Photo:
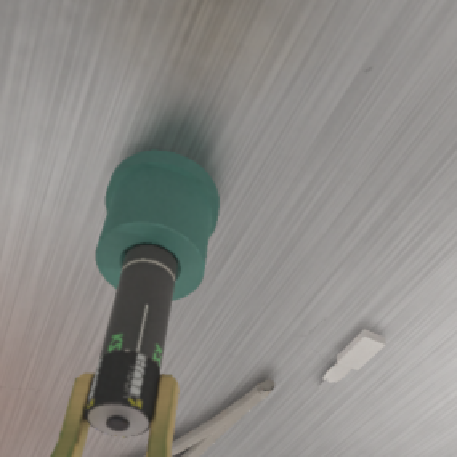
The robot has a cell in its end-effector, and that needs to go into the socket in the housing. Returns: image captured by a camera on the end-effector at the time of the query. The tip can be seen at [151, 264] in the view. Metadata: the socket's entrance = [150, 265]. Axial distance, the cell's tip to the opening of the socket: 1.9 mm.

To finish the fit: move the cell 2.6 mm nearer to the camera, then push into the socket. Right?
No. That move goes the wrong way. Shift the cell 2.6 mm further from the camera. Then slide it straight in.
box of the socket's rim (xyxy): [121, 244, 178, 286]
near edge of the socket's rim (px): [154, 245]
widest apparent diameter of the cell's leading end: 54 px
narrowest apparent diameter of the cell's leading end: 37 px
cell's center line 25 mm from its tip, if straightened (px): [136, 333]
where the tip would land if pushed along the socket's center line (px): [152, 259]
